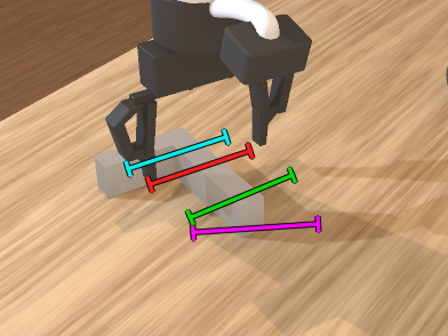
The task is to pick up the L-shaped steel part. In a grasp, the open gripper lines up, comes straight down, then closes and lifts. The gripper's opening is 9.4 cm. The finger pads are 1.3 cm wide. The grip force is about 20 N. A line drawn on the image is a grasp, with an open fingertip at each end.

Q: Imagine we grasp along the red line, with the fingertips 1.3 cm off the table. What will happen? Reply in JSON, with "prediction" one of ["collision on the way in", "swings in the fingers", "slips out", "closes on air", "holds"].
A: {"prediction": "holds"}
